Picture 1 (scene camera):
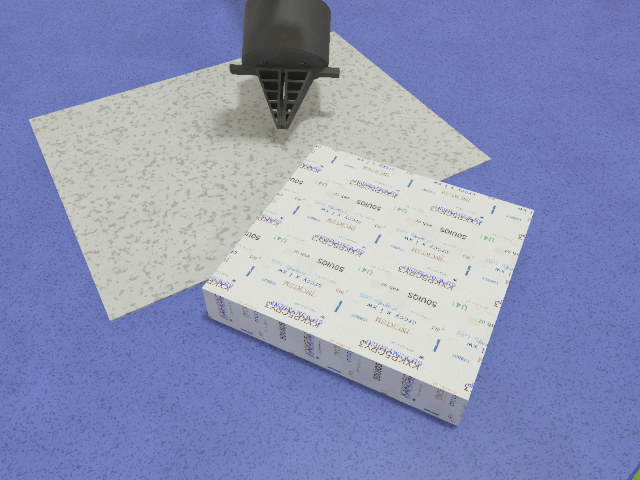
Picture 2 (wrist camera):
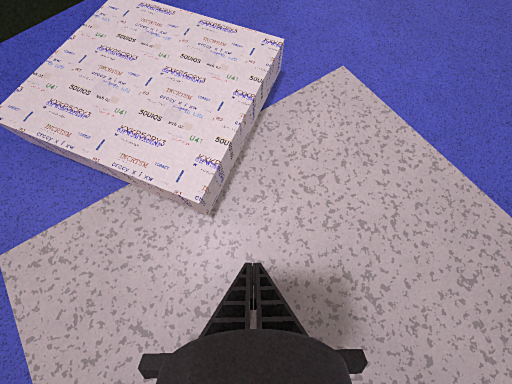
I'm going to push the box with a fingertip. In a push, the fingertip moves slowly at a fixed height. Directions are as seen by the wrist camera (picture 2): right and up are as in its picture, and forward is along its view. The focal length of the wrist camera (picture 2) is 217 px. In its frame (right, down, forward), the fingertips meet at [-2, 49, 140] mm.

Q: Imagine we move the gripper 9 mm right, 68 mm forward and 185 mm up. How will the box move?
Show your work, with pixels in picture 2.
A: The push goes from [252, 268] to [263, 50].
In picture 2, it goes mostly up.
The center of mass is at [157, 90].
The push's line passes right of the center of mass.
Pushing up, right of the center of mass, turns it counterclockwise.
Answer: It slides, and turns counterclockwise by about 10° (seen from above).

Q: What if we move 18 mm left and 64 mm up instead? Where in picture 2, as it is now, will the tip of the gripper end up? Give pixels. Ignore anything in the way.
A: [224, 168]
